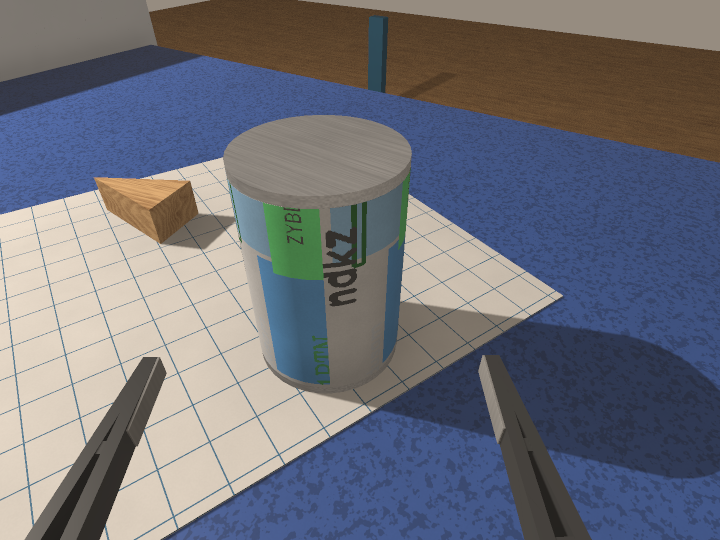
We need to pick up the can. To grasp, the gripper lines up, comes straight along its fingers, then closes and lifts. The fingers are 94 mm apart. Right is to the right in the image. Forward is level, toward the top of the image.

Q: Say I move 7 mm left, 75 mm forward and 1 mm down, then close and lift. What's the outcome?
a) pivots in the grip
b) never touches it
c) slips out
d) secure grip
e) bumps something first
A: d
